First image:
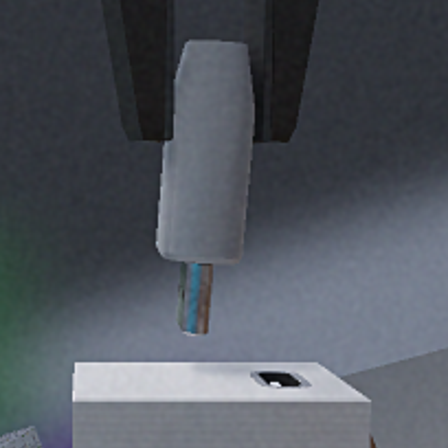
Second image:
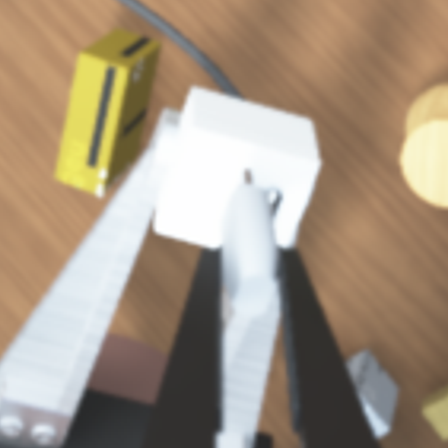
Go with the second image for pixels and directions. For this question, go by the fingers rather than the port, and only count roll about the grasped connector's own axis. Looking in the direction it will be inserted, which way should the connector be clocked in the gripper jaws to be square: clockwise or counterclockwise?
Counterclockwise
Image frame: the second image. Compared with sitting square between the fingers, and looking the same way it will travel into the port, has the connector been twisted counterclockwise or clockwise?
clockwise
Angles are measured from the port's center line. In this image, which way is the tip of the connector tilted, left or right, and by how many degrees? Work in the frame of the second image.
Left, 2 degrees
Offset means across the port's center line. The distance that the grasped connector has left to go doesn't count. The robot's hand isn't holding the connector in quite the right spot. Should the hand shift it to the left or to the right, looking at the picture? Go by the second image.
It should shift it to the right.
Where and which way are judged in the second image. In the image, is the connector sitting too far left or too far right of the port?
Left
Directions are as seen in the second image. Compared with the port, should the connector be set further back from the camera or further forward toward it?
Further back
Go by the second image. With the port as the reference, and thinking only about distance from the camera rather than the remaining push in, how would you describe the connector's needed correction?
Further from the camera
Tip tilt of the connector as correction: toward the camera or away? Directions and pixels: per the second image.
As correction, the tip should be tilted 5° away from the camera.
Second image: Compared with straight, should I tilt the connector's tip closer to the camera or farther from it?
Farther from the camera.
